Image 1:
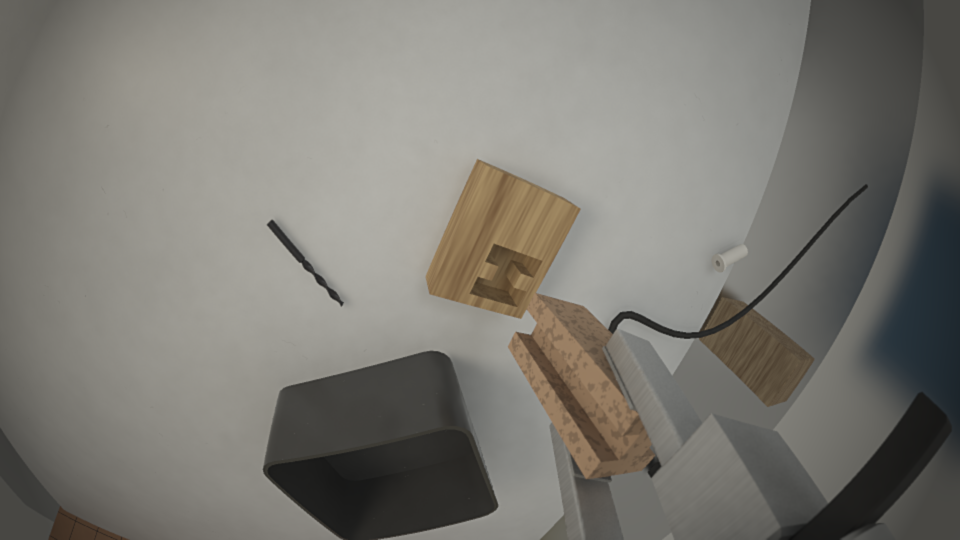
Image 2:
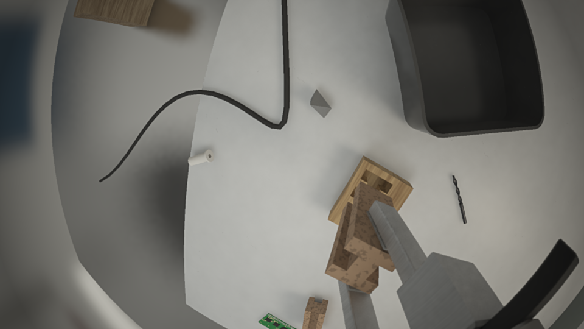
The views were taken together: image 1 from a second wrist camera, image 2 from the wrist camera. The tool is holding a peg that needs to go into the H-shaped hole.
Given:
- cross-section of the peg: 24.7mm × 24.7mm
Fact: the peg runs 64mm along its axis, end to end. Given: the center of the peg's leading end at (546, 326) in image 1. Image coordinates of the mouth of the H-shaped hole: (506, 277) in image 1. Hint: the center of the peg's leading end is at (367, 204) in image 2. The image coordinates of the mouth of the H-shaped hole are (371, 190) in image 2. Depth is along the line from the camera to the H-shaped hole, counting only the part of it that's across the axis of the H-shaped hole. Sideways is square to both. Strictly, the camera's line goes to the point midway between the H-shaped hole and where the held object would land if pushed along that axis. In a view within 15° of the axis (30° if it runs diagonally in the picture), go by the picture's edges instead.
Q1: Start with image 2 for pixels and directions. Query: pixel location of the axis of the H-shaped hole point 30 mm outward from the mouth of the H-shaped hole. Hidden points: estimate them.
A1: (373, 205)
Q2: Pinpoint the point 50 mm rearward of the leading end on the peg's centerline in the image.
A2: (364, 248)
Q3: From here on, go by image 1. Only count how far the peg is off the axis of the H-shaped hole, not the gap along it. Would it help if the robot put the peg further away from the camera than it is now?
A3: No
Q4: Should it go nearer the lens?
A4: Yes
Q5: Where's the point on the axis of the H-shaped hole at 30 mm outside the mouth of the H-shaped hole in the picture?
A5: (528, 312)
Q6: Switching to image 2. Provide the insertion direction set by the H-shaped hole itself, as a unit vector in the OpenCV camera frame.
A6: [0.28, -0.24, 0.93]
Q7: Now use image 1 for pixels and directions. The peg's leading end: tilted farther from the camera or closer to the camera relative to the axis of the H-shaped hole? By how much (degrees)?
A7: Farther, 1 degree
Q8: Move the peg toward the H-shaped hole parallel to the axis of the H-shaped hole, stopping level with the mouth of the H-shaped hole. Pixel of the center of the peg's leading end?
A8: (517, 281)
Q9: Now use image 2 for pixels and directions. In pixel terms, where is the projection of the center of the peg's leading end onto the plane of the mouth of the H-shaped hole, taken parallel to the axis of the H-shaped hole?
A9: (365, 186)
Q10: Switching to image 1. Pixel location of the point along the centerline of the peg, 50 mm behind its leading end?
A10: (614, 413)
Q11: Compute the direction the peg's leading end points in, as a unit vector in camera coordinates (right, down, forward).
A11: [-0.28, -0.41, 0.87]
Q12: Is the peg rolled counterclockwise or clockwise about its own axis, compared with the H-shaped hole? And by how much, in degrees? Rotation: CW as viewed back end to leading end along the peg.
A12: Counterclockwise, 1 degree
